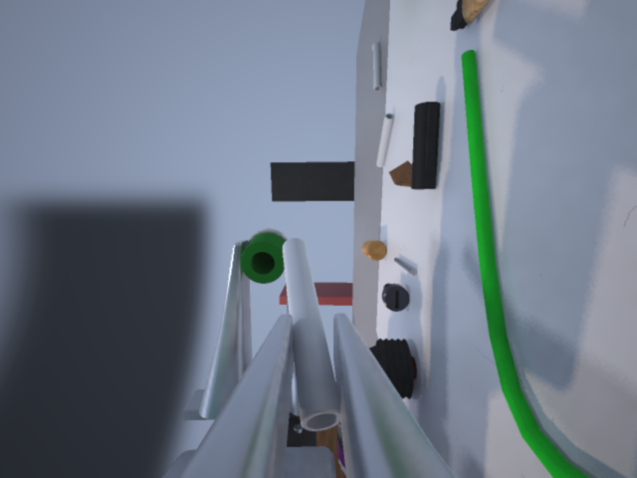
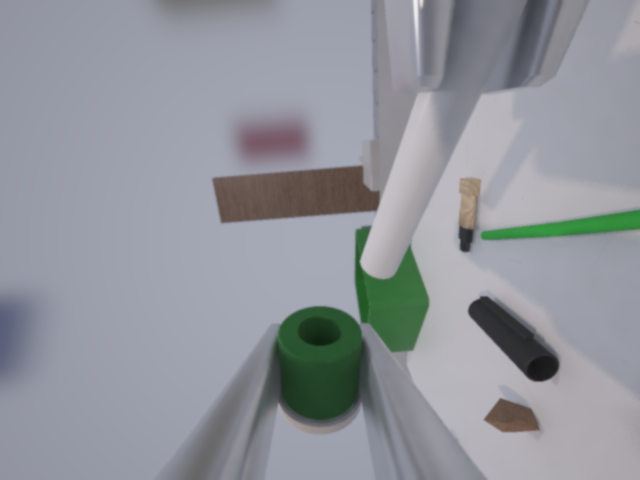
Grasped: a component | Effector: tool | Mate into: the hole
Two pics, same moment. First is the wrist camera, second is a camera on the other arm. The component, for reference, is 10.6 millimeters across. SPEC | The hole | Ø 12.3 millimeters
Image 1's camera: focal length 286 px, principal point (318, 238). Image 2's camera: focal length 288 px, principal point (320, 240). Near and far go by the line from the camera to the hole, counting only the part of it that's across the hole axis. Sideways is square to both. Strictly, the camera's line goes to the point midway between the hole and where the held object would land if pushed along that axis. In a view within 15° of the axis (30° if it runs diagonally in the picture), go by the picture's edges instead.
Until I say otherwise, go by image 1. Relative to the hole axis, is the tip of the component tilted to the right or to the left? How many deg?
left, 15°

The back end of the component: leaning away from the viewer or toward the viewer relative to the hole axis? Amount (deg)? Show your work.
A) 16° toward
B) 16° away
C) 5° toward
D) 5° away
Tip at (294, 247)
50 mm back along its center line: (309, 341)
If it were straight, that would be at (283, 296)
The difference has a component of 40.7 px away from the viewer
At about 3.04 px/mm, that's 40.7 / 3.04 = 13.4 mm
Its back end leans asin(13.4 / 50) = 16° that way, so its tip points toward the viewer
So: B

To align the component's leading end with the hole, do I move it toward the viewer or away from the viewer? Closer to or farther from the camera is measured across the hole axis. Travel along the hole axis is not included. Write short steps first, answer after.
Image 1: tip at (294, 247), hole at (262, 263)
Image 2: tip at (378, 264), hole at (319, 329)
Let g be the gap along the axis, d the offset away from image 1's camera, and s the offset to the right in image 1
s ≈ 11.5 mm
In image 1 it looks -12.3 mm out along the axis: 0.37 g + 0.92 d - 0.1 s = -12.3
In image 2 it looks 18.3 mm out along the axis: 0.77 g - 0.59 d - 0.24 s = 18.3
Solving: g = 13.8 mm, d = -17.7 mm
So: away
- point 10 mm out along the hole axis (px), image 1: (259, 270)
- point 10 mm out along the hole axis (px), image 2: (319, 298)
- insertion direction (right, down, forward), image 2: [0.00, 0.92, 0.38]
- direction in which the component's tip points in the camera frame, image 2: [-0.14, 0.73, 0.67]
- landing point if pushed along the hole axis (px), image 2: (375, 303)
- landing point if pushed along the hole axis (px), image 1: (295, 239)

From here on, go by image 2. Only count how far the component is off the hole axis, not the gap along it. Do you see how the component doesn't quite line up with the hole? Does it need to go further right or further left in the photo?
It needs to go further left.
